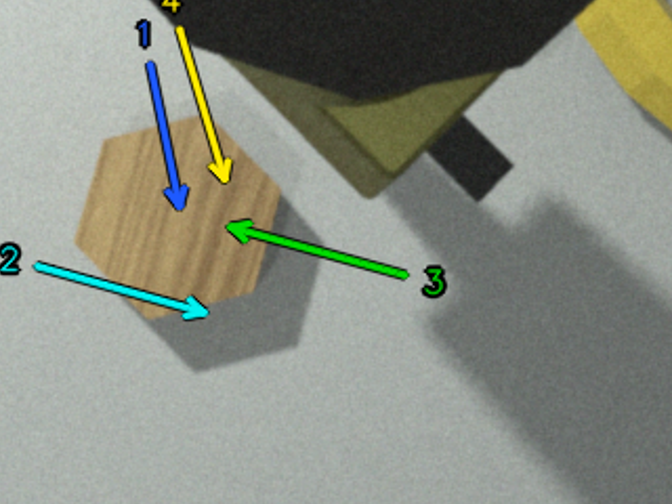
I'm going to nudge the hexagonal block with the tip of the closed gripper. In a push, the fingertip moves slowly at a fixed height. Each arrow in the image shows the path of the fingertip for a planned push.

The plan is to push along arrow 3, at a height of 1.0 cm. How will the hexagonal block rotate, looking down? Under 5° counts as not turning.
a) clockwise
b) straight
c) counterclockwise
b
